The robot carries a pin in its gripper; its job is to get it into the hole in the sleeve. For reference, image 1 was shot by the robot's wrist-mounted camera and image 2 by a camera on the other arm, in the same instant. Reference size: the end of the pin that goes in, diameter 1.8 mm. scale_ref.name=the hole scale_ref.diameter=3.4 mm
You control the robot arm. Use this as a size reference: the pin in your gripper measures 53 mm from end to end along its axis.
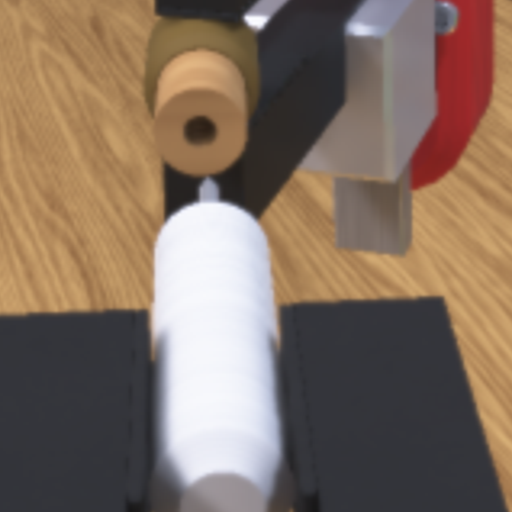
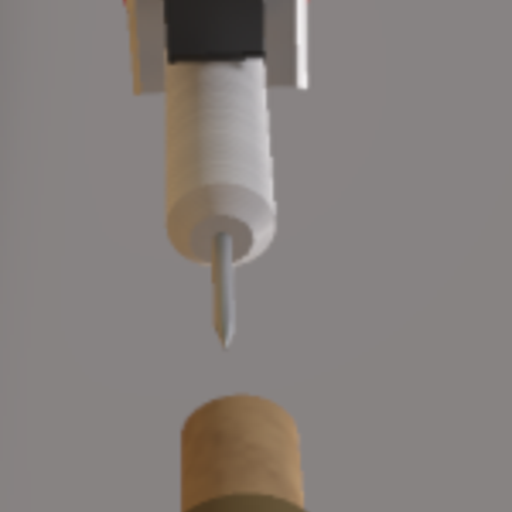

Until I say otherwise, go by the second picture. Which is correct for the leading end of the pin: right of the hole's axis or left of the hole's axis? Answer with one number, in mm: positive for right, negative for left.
-0.7
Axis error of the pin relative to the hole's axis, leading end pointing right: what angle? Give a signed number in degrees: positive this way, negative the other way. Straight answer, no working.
0
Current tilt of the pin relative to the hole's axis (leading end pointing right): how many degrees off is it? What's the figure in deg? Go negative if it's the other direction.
0
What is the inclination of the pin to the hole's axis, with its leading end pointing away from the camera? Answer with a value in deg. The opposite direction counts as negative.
+1
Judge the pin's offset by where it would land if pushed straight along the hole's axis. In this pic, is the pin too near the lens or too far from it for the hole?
Too near
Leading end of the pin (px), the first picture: (208, 178)
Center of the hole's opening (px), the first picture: (200, 132)
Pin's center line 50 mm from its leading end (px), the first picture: (221, 487)
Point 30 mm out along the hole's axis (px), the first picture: (196, 274)
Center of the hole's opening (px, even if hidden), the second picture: (239, 438)
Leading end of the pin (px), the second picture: (225, 348)
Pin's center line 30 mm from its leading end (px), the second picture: (217, 129)
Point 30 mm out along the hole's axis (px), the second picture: (227, 204)
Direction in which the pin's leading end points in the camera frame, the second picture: [0.01, 0.57, -0.82]
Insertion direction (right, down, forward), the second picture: [0.02, 0.55, -0.83]
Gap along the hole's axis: 9.5 mm
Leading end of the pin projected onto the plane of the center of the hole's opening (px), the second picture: (229, 430)
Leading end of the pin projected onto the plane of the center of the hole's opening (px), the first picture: (209, 138)
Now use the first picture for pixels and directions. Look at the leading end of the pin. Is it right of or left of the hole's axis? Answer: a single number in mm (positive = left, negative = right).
-0.9
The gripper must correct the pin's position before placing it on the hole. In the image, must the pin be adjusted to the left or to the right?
To the left
